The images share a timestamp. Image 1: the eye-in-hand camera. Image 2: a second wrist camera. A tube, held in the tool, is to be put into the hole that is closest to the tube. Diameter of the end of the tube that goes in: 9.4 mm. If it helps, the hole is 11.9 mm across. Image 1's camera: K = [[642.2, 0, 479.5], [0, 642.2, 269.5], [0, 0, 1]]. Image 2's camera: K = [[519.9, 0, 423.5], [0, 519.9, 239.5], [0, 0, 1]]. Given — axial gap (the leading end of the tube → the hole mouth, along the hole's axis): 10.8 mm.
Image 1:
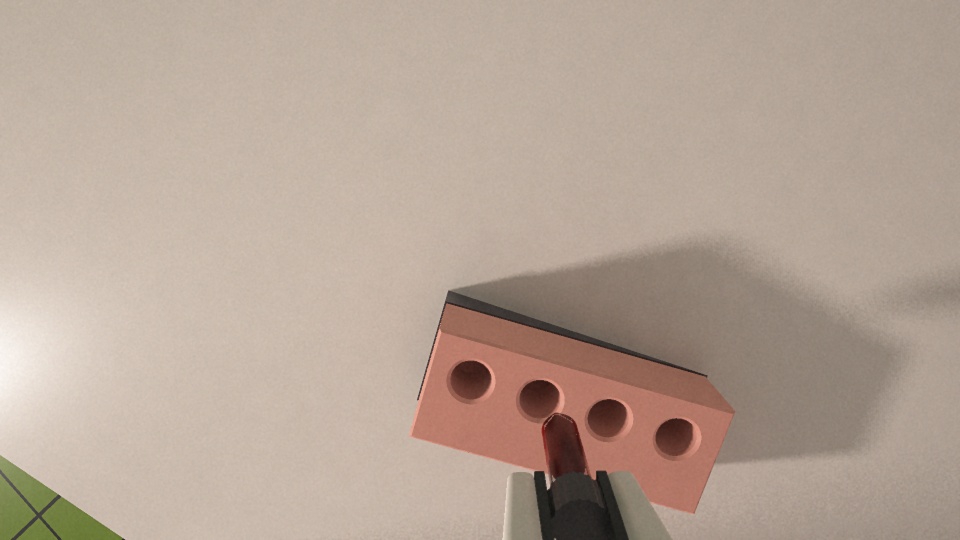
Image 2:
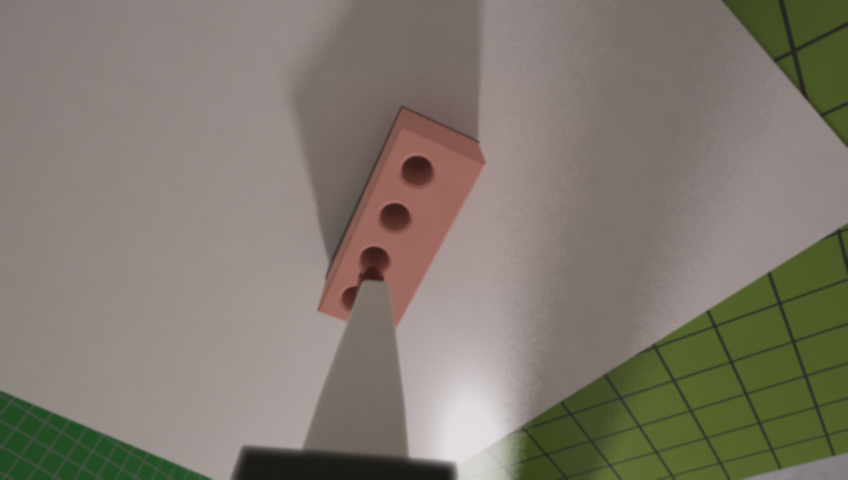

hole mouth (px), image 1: (540, 400)
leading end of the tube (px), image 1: (556, 416)
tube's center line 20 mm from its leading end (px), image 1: (564, 452)
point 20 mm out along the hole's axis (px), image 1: (545, 432)
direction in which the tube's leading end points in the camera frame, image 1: [0.02, -0.21, 0.98]
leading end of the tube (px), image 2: (372, 265)
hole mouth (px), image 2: (374, 260)
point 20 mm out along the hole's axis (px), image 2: (370, 286)
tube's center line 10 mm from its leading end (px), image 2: (371, 279)
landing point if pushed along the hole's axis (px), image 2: (374, 252)
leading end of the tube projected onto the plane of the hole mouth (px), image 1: (552, 400)
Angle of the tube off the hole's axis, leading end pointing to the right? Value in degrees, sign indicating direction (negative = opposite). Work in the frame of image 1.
0.0
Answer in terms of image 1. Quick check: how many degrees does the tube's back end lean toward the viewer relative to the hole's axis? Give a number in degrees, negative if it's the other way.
0.0
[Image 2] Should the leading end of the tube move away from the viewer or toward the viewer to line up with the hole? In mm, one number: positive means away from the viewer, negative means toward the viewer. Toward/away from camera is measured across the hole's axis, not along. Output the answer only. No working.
3.6
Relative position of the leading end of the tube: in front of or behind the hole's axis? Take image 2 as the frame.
in front
